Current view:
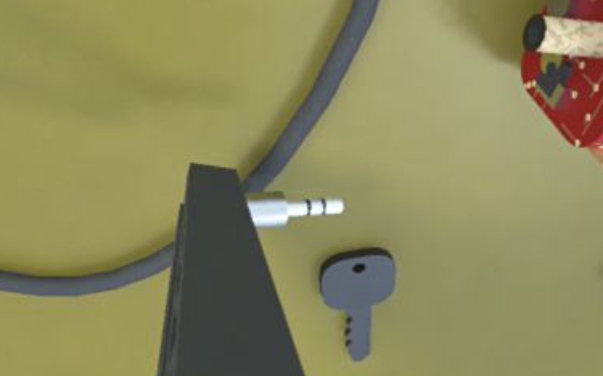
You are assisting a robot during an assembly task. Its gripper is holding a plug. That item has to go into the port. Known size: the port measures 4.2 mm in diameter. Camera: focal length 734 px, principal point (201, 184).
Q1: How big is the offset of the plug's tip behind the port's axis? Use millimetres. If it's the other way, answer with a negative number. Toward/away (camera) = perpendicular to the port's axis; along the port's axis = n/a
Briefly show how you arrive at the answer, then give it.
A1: Tip at (341, 205), port at (534, 33)
Gap along the axis ≈ 28.5 mm
Pushed straight in, it lands at (459, 212)
Its miss has a component of 51.5 px away from the viewer
Scale that way ≈ 2.63 px/mm
Offset = 51.5 / 2.63 = 19.6 mm
Final answer: +19.6
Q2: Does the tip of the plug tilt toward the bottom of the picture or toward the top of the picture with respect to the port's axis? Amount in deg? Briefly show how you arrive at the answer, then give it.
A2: Tip at (341, 205)
20 mm back along its center line: (254, 210)
If it were straight, that would be at (253, 199)
The difference has a component of 9.8 px toward the bottom of the picture
At about 4.59 px/mm, that's 9.8 / 4.59 = 2.1 mm
Its tail end leans asin(2.1 / 20) = 6° that way, so its tip points toward the top of the picture
Final answer: Up, 6°
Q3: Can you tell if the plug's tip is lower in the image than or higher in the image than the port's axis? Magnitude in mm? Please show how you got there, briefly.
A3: Tip at (341, 205), port at (534, 33)
Gap along the axis ≈ 28.5 mm
Pushed straight in, it lands at (459, 212)
Its miss has a component of 183.5 px toward the bottom of the picture
Scale that way ≈ 4.74 px/mm
Offset = 183.5 / 4.74 = 38.7 mm
Final answer: Lower, 38.7 mm
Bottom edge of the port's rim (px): (532, 43)
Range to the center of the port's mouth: 16.1 cm
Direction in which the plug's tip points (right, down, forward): [0.97, -0.05, 0.23]
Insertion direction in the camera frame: [0.98, 0.06, 0.17]
